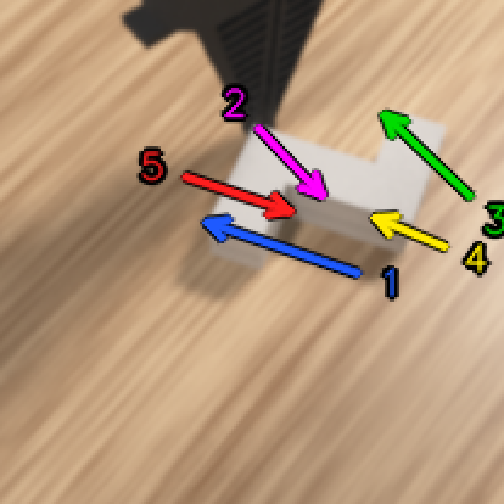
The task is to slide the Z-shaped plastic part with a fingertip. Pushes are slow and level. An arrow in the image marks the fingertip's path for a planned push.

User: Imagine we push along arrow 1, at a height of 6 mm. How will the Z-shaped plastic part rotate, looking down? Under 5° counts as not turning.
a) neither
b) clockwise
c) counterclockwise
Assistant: b
